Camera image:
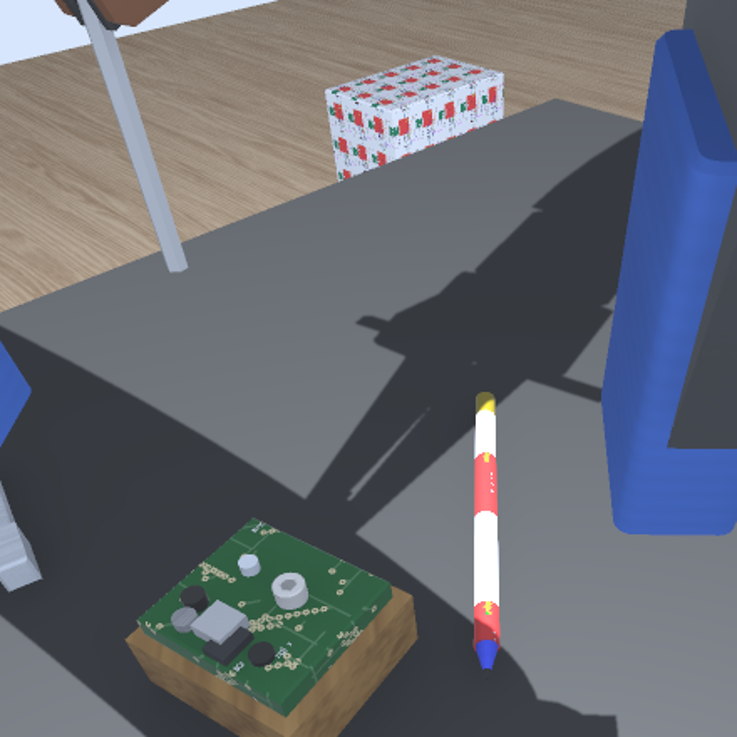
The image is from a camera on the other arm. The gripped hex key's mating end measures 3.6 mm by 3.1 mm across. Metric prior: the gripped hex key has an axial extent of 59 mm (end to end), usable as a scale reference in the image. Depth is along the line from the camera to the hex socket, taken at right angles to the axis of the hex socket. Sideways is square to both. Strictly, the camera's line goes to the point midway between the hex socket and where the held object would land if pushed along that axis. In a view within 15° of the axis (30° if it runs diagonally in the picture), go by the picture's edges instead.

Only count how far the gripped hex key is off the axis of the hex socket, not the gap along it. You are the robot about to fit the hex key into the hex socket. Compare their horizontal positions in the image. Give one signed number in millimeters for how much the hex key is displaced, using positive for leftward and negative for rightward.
+1.5 mm
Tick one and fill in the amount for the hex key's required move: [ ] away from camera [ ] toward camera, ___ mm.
Away from camera, 1.5 mm
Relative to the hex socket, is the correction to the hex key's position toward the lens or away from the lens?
Away from the lens
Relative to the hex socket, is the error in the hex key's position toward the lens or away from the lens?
Toward the lens
